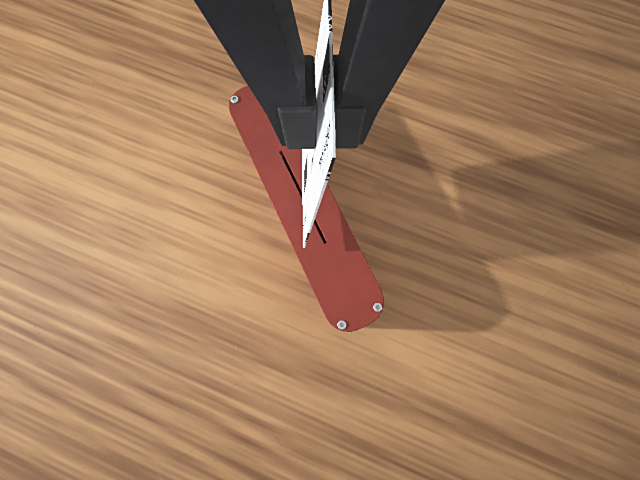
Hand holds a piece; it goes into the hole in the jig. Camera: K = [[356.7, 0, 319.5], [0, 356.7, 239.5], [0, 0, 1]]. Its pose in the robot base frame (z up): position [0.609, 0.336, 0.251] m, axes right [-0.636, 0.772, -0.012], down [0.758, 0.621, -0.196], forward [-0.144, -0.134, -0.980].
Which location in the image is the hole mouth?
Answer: (302, 196)

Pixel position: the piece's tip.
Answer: (303, 193)

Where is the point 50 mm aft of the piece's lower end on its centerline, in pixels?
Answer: (315, 137)

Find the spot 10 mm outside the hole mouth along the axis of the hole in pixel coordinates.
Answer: (301, 189)

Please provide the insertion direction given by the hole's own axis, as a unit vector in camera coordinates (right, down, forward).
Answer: [0.01, 0.20, 0.98]

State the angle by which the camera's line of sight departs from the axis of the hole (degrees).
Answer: 19°

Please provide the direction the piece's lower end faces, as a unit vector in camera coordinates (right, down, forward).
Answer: [-0.12, 0.27, 0.96]

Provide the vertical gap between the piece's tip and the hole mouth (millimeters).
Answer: 10.8 mm

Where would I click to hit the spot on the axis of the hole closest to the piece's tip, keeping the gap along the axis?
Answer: (301, 188)

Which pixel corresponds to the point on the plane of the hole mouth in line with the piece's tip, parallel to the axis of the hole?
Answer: (304, 200)

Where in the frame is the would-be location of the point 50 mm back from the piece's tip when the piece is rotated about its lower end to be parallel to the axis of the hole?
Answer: (295, 146)

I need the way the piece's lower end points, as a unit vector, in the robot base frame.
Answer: [0.14, -0.06, -0.99]

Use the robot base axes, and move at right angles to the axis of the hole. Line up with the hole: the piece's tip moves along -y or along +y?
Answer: -y

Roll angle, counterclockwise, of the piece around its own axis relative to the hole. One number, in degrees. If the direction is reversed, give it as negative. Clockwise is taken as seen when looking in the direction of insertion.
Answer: -25

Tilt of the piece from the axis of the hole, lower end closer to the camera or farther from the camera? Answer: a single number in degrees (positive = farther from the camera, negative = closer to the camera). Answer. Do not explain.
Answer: -3

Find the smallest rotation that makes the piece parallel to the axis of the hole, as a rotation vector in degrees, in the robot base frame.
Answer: [3, 8, 0]

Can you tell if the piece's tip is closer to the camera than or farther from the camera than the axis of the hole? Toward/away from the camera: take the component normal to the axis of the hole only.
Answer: Closer

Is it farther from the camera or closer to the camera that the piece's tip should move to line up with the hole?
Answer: Farther

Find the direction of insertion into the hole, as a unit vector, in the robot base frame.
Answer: [0.00, 0.00, -1.00]

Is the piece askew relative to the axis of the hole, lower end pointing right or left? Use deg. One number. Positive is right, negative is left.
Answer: -9

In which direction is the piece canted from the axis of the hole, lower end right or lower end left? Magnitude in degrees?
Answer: Left, 9°

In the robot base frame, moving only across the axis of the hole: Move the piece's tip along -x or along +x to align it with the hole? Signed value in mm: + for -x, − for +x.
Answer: 1.1
